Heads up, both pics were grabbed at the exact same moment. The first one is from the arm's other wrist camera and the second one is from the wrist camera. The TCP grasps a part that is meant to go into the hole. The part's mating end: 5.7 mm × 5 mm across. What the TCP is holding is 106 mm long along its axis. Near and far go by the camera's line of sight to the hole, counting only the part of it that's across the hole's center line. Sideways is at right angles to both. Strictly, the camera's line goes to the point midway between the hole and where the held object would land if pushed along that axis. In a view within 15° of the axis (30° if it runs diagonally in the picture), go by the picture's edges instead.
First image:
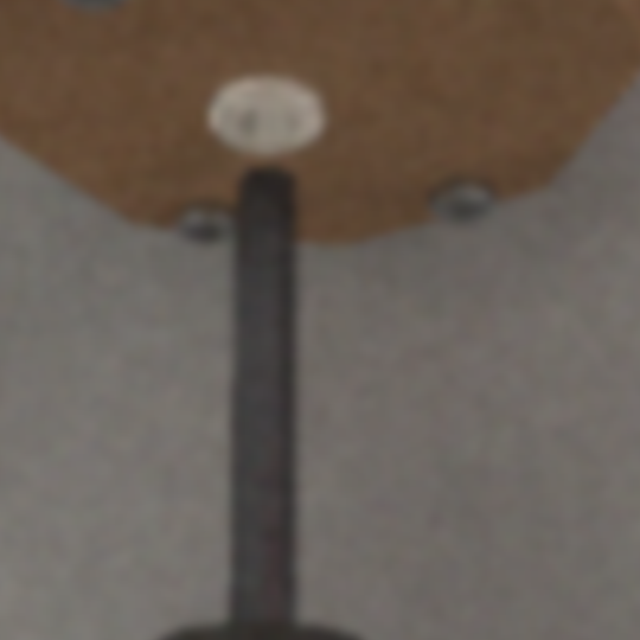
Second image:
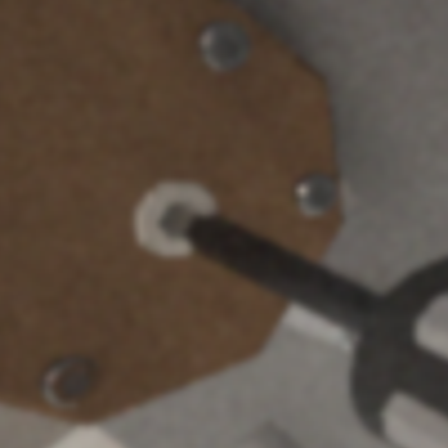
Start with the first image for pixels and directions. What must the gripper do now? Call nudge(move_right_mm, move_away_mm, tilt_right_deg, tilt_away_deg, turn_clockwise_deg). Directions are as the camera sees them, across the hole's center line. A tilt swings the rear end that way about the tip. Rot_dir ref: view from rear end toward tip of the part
nudge(0.0, 0.0, 1, 0, 0)
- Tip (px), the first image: [267, 177]
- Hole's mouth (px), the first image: [267, 124]
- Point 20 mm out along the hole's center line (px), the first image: [267, 334]
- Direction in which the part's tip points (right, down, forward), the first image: [0.01, -0.98, 0.19]
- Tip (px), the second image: [203, 231]
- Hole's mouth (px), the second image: [180, 220]
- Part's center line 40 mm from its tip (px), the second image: [408, 335]
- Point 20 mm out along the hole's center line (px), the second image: [272, 265]
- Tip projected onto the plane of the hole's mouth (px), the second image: [180, 220]
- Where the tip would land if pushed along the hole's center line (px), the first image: [267, 124]
